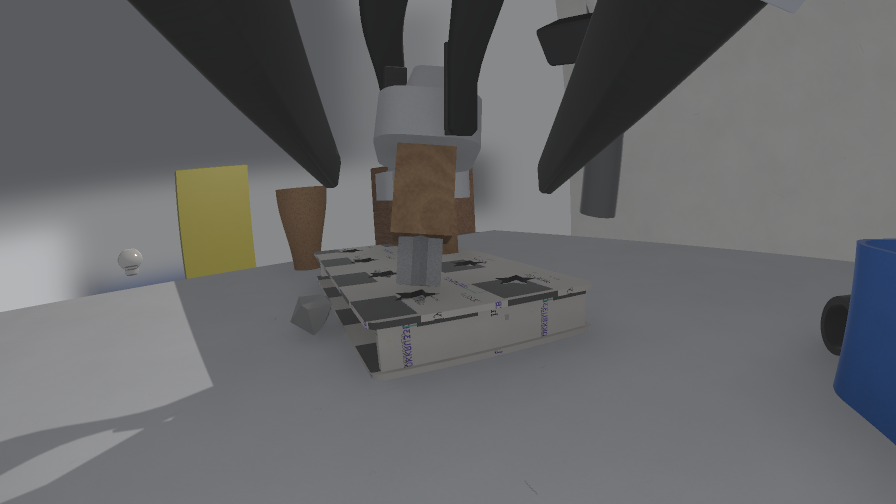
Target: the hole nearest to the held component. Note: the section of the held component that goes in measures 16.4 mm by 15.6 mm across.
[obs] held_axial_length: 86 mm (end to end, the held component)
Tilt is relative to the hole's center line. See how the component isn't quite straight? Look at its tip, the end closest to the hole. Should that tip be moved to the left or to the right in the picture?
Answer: Right
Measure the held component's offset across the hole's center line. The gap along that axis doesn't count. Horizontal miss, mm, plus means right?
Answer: 1 mm
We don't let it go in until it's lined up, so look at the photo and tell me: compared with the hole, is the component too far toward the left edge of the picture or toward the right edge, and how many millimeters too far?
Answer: Toward the right edge, 1 mm
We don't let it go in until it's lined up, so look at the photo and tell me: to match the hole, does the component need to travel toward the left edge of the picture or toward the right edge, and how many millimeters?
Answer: Toward the left edge, 1 mm
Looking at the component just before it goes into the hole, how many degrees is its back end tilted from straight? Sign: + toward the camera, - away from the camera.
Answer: -14°
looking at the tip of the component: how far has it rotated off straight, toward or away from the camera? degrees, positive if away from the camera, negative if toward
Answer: -14°
